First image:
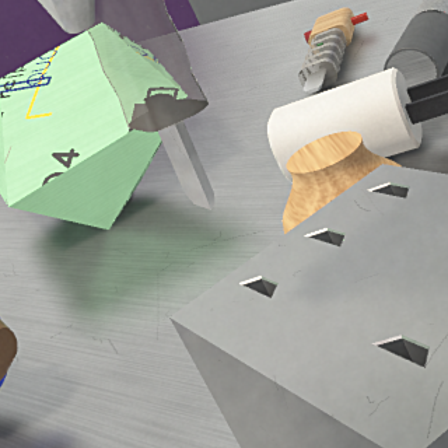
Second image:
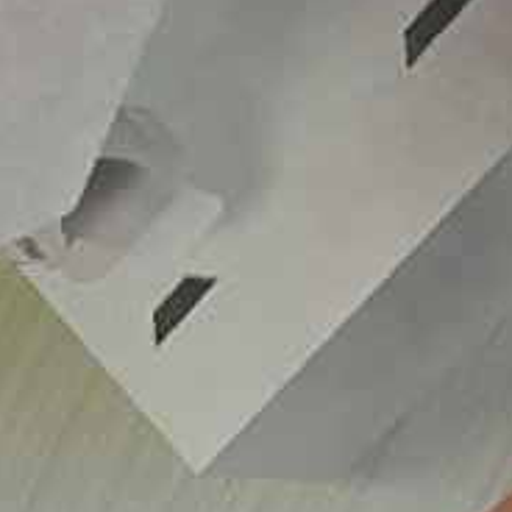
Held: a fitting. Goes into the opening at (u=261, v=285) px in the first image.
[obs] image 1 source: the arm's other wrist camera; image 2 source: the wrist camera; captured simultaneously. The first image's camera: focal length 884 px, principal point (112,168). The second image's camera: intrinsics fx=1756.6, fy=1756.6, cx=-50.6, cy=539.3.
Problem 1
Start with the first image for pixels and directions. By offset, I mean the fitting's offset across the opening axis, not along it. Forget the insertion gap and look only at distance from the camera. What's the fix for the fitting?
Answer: Move it away from the camera.

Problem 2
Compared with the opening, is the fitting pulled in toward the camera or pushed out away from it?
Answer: Pulled in

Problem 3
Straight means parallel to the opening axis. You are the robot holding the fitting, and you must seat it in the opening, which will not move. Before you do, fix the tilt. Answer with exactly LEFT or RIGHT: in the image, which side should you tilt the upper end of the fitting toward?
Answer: LEFT

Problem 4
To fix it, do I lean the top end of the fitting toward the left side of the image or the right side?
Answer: Left side

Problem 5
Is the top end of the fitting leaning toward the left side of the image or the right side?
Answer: Right side
